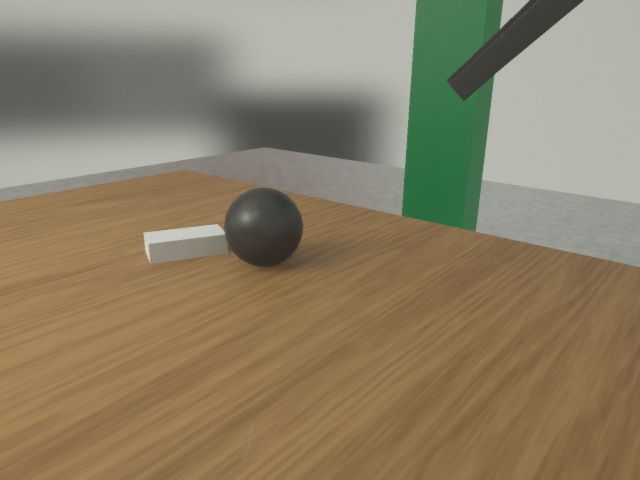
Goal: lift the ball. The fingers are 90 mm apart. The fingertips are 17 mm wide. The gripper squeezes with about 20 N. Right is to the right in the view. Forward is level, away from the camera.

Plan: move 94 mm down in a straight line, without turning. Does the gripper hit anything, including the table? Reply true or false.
false
